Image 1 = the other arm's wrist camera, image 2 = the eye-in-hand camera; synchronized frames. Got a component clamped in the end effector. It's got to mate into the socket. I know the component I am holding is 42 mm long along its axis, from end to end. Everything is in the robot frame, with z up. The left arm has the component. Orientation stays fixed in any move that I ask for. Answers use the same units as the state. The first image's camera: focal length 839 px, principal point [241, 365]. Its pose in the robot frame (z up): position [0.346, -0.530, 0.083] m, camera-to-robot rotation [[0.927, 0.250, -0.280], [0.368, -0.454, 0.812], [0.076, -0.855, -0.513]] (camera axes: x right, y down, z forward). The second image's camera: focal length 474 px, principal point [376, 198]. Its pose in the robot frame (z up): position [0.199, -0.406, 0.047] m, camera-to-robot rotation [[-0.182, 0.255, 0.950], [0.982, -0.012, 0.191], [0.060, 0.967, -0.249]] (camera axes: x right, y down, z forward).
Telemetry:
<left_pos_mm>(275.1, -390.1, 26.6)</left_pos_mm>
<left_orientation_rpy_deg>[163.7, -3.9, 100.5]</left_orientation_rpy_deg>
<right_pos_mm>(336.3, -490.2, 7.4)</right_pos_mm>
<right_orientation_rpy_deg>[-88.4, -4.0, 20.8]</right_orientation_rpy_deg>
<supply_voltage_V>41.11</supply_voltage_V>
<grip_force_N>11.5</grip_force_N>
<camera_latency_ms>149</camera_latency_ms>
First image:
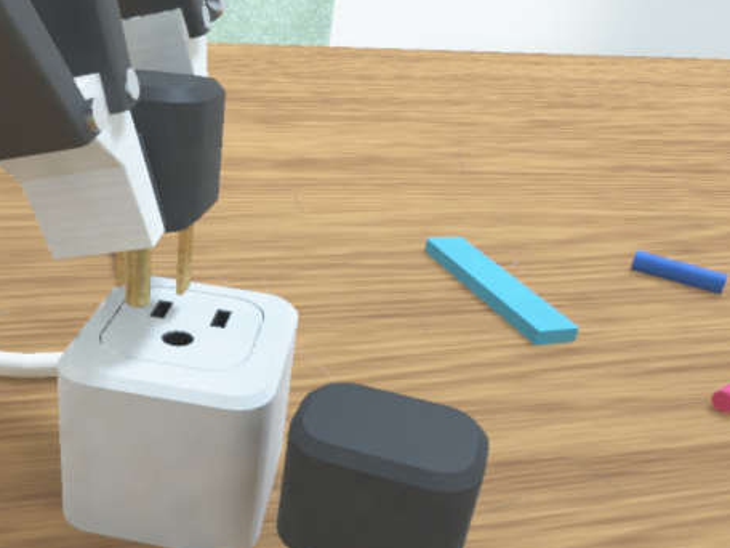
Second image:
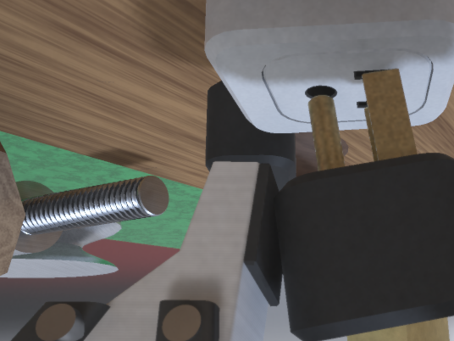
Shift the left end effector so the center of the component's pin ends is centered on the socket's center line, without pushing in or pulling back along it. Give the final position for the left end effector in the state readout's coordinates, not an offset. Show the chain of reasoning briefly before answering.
Now at (275.1, -390.1, 26.6)
Move by (8.4, 0.9, 0.0)
x: 275.1 + 8.4 = 283.5
y: -390.1 + 0.9 = -389.2
z: 26.6 + 0.0 = 26.6
=> (283.5, -389.2, 26.6)
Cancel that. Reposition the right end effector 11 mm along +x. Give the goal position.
(347.3, -490.2, 7.4)
